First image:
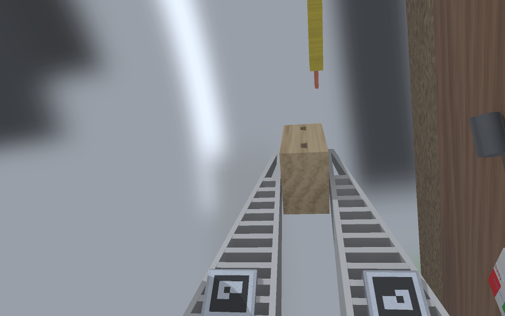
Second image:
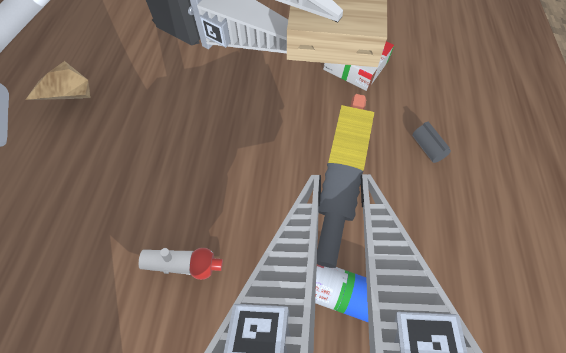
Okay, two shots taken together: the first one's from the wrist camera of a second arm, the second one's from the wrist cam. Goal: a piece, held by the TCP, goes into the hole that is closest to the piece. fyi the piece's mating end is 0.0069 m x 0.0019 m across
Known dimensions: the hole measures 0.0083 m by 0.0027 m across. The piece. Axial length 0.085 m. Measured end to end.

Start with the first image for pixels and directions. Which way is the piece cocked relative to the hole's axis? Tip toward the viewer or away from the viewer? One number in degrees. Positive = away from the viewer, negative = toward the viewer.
8
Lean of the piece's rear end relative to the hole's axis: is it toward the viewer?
Yes
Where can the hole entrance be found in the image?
(303, 128)
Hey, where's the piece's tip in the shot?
(316, 87)
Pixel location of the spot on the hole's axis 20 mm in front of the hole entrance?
(301, 89)
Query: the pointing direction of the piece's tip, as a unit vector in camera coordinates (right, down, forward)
[0.11, 0.88, 0.46]
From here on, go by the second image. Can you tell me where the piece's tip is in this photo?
(360, 95)
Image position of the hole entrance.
(364, 52)
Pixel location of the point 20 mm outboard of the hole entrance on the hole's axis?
(363, 84)
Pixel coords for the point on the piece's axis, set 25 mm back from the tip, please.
(351, 138)
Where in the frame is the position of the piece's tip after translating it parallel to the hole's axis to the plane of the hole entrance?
(361, 62)
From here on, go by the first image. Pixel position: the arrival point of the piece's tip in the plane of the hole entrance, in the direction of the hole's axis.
(317, 127)
